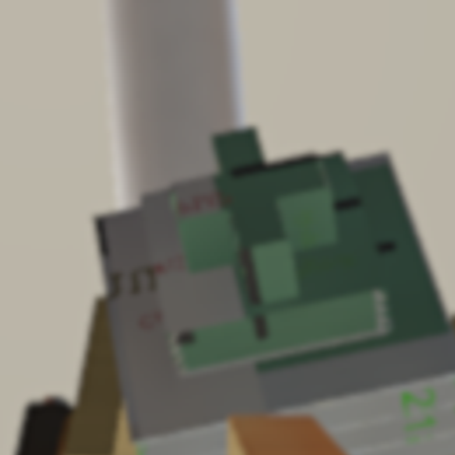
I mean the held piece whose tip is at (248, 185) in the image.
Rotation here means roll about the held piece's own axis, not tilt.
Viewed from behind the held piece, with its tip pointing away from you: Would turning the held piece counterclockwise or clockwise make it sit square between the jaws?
Counterclockwise

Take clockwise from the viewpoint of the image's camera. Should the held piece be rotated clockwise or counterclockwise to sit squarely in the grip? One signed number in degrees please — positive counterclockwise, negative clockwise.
-17.4
